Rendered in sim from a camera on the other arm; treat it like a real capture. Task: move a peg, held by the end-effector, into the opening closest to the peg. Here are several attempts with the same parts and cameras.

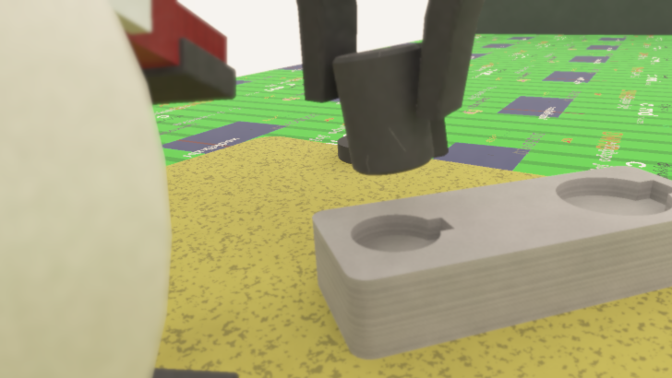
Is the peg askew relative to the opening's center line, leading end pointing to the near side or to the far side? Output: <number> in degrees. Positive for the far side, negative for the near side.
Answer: -2
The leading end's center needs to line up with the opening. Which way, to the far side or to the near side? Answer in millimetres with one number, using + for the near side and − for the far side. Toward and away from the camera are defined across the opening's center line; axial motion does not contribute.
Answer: 2.7
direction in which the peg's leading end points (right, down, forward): [0.16, 0.91, 0.37]

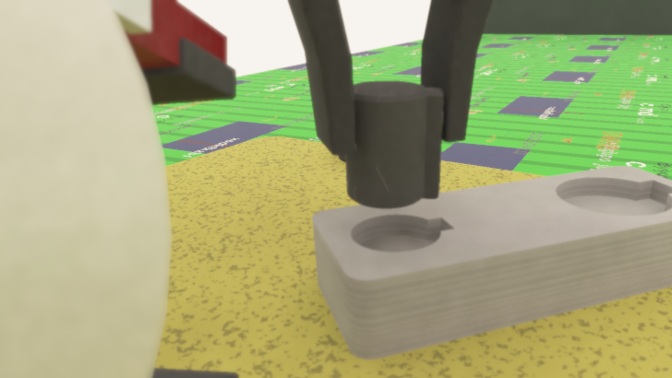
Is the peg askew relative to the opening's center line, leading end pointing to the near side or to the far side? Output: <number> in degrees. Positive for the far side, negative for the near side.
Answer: 2
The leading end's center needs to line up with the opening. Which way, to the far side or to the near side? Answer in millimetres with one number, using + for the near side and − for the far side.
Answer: 5.0
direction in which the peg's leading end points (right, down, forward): [0.01, 0.89, 0.45]

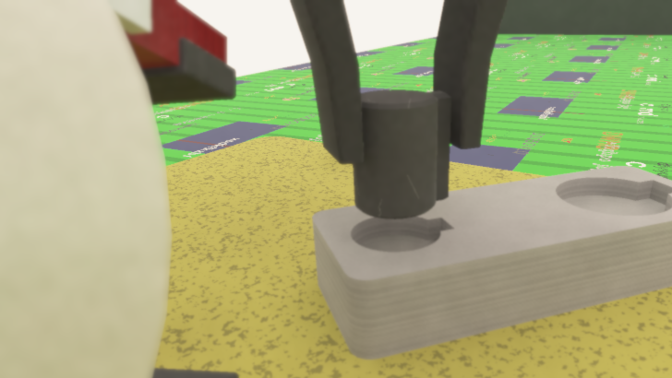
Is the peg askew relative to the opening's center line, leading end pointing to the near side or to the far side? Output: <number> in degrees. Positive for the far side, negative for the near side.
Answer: 0
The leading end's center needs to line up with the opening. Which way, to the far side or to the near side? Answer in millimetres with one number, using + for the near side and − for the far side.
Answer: 0.0
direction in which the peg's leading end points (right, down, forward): [0.02, 0.91, 0.41]

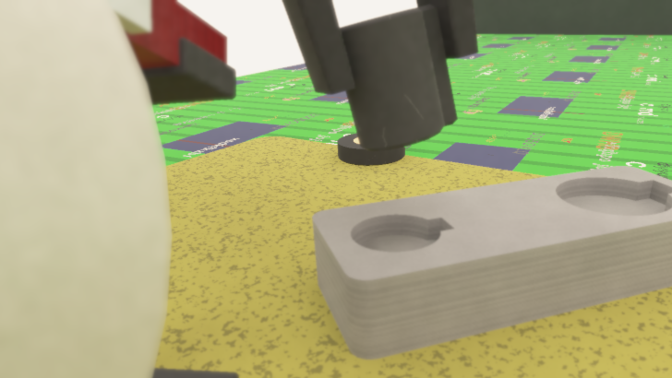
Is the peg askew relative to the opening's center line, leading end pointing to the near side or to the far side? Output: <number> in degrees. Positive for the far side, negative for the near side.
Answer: -3
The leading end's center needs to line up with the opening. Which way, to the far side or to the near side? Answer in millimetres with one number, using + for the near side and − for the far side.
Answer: -1.7
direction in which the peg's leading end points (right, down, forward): [0.24, 0.90, 0.36]

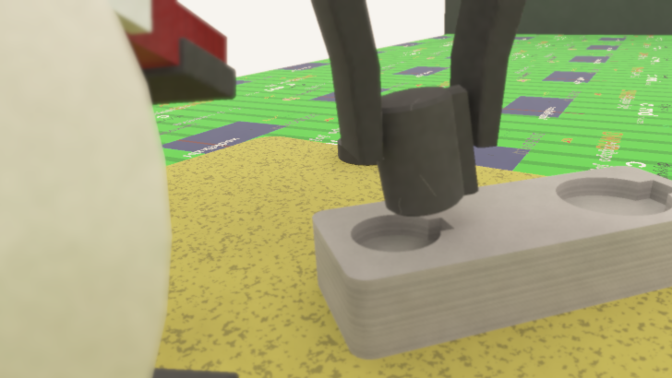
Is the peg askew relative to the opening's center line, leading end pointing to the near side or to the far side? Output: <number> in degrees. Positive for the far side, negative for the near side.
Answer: 2
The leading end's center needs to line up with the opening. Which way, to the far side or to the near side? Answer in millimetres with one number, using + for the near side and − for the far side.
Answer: 3.8
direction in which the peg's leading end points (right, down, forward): [0.19, 0.88, 0.43]

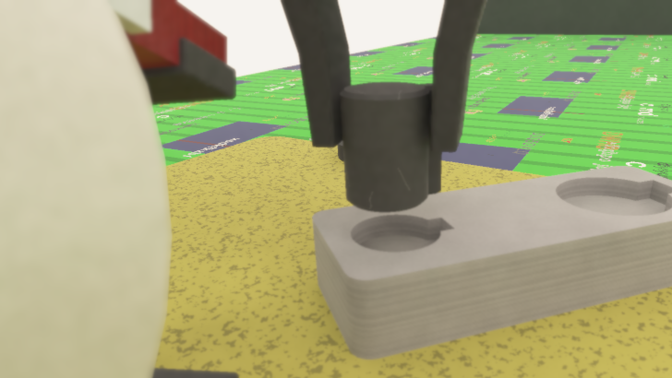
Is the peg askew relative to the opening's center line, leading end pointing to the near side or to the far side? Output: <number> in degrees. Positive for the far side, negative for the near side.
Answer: 0
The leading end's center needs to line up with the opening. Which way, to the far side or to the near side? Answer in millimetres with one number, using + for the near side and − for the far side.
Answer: -0.8
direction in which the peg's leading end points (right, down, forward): [0.02, 0.91, 0.41]

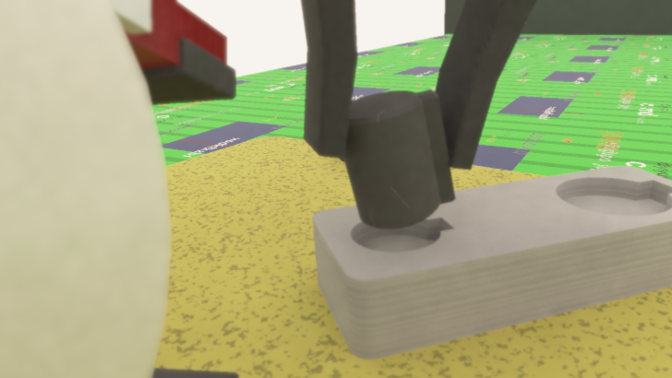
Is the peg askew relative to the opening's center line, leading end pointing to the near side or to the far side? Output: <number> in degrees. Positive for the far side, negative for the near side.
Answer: 5
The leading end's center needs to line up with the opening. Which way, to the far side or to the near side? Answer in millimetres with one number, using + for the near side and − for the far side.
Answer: -4.1
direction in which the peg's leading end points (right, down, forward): [0.21, 0.85, 0.47]

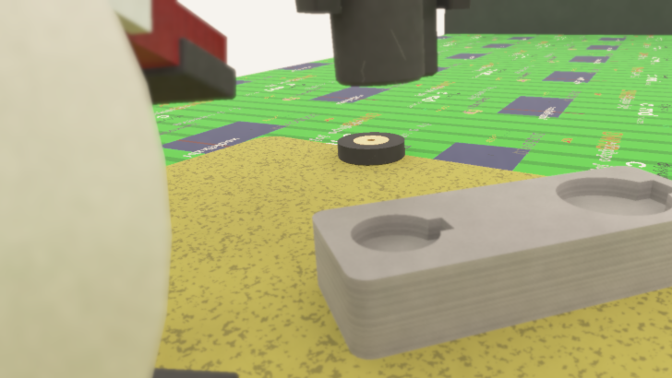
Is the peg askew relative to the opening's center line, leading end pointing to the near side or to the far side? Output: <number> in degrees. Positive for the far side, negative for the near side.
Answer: -2
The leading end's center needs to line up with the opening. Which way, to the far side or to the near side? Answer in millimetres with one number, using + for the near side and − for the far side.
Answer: 1.2
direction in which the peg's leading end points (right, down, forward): [0.06, 0.92, 0.38]
